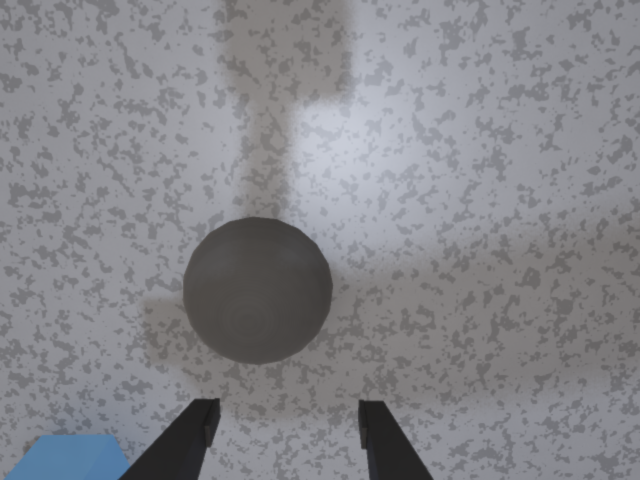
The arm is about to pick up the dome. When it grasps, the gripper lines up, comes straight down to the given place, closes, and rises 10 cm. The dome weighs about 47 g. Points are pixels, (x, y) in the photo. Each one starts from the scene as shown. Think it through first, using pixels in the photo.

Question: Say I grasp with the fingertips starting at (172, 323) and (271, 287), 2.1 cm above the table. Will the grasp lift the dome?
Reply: Way in: a finger hits the dome at (272, 304).
Answer: No

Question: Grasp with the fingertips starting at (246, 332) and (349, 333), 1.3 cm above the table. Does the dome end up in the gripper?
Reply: Way in: a finger hits the dome at (237, 345).
Answer: No.
